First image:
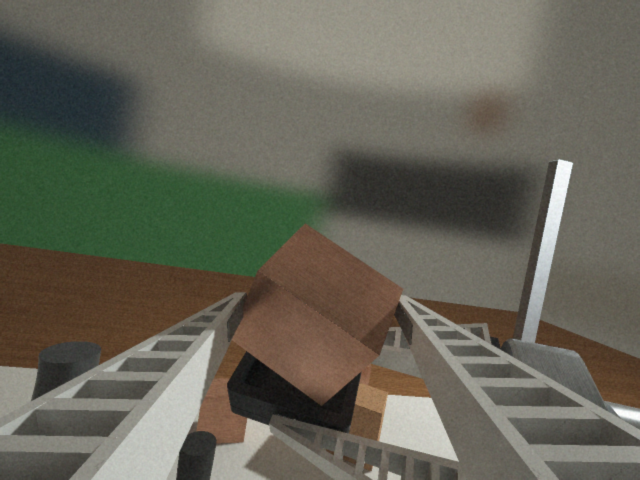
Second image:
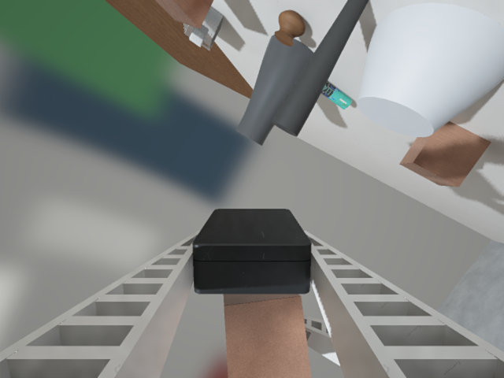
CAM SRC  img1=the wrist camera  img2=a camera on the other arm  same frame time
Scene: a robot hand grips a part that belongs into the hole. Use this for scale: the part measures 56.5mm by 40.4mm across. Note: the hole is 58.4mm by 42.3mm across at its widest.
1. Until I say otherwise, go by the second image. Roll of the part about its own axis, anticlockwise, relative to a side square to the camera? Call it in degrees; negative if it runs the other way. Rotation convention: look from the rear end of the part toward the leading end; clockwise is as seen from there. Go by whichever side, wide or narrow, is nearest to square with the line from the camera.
-7
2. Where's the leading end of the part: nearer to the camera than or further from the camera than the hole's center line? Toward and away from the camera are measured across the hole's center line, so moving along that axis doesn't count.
further
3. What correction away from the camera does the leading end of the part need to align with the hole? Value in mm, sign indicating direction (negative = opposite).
-3.6
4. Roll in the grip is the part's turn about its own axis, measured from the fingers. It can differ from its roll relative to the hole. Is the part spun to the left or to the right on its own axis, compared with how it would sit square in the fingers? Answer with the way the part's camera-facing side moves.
right
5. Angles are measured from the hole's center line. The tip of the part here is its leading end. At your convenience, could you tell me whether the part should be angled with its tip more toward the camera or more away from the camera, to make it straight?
Toward
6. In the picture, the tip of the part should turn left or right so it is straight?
right
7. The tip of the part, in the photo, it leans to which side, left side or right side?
left
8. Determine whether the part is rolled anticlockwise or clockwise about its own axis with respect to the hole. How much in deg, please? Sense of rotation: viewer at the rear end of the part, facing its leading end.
8° clockwise
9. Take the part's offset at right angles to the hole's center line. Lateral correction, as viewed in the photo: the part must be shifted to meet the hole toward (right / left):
Left
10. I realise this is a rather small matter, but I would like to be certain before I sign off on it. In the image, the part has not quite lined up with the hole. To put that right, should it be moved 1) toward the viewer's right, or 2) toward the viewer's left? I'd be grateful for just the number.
2
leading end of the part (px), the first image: (294, 342)
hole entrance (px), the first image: (301, 364)
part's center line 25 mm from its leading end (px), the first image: (310, 319)
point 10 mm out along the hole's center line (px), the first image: (301, 354)
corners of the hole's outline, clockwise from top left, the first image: (270, 326), (356, 350), (340, 414), (239, 381)
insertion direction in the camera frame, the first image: [-0.06, 0.84, 0.54]
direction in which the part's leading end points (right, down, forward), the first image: [-0.37, 0.67, 0.65]
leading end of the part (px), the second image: (255, 291)
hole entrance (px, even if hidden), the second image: (251, 261)
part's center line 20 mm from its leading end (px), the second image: (258, 326)
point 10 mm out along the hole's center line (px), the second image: (251, 276)
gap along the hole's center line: 21.5 mm
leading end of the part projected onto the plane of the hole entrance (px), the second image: (255, 258)
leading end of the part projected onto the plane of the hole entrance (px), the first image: (294, 366)
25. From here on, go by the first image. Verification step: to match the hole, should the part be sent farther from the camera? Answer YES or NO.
YES
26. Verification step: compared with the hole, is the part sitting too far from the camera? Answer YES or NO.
NO
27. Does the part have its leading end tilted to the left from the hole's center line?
yes
